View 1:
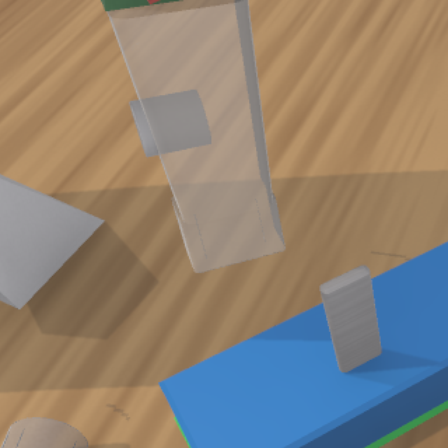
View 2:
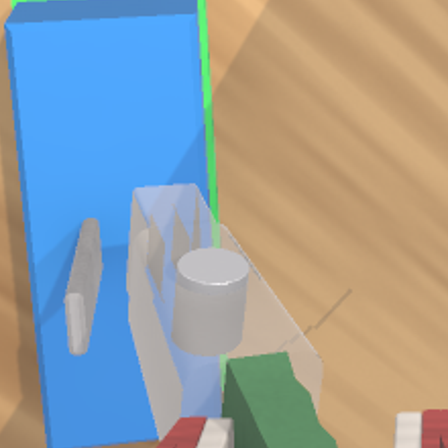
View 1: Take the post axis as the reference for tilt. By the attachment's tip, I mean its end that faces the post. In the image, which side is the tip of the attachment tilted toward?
Left
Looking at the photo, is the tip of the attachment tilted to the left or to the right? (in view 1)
To the left.
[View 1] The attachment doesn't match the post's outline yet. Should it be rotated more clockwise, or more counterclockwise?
It should be rotated more counterclockwise.
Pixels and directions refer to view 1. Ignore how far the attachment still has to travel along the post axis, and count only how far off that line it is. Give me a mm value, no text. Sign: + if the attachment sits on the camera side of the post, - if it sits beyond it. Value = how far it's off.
-7.8
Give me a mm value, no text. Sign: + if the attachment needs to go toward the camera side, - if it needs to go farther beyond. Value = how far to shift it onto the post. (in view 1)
7.8
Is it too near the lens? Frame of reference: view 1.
No
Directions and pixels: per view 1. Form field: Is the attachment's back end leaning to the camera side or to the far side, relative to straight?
The back end leans 15° to the far side.
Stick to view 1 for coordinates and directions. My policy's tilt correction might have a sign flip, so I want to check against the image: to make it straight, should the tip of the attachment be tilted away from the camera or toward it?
The tip should be tilted away from the camera.
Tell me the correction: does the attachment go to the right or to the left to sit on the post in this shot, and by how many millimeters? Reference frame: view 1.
To the right, 14.9 millimeters
